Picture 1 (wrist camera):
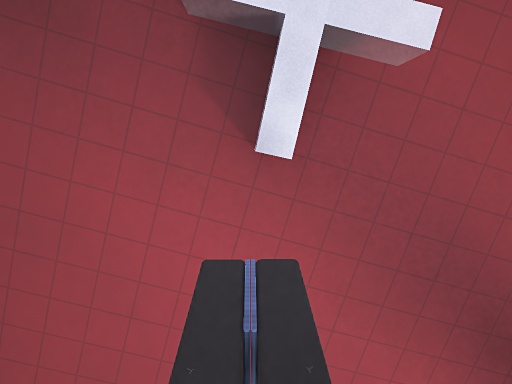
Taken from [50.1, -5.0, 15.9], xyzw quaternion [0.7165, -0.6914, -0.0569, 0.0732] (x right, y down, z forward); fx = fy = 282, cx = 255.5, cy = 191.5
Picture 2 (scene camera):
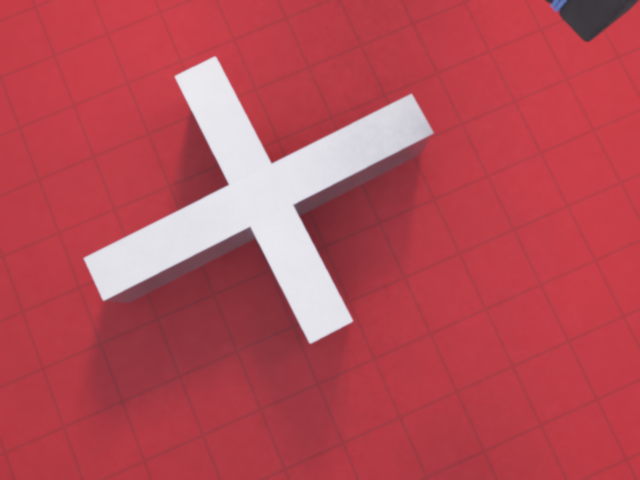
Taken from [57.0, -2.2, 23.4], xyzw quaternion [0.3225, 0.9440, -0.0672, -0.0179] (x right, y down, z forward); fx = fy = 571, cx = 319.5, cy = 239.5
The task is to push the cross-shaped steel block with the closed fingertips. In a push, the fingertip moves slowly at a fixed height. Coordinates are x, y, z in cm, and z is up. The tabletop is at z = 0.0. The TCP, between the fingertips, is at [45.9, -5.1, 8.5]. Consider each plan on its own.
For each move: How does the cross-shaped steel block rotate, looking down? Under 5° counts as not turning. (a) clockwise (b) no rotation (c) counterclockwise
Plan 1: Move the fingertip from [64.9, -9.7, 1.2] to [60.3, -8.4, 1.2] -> b
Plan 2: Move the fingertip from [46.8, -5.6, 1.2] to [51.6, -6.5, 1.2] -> b
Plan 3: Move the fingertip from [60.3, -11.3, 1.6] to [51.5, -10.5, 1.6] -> a
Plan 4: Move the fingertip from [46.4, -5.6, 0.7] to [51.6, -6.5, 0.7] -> b
